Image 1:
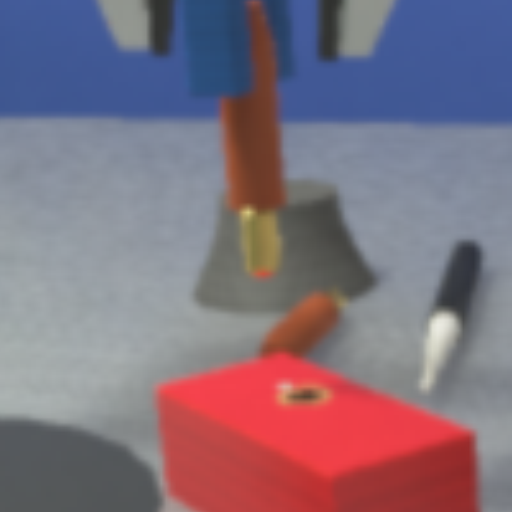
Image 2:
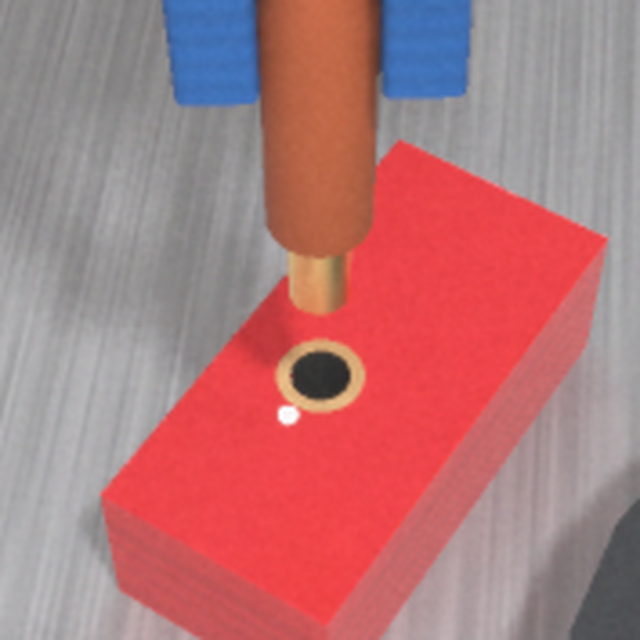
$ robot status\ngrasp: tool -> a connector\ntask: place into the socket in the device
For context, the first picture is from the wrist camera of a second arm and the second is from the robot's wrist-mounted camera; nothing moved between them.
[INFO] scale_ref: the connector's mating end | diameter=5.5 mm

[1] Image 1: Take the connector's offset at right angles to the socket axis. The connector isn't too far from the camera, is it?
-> Yes, it is.
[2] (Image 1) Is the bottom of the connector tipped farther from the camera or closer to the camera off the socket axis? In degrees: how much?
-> 0°
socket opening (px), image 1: (304, 396)
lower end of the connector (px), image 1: (263, 272)
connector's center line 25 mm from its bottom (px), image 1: (250, 116)
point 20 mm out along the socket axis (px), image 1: (294, 277)
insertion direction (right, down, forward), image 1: [0.08, 0.95, 0.30]
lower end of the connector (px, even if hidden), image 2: (319, 295)
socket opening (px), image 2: (320, 375)
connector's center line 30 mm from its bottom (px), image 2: (318, 53)
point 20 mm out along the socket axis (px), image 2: (320, 250)
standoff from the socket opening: 20.5 mm
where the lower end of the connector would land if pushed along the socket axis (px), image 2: (320, 421)
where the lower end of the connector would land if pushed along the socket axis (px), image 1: (273, 393)
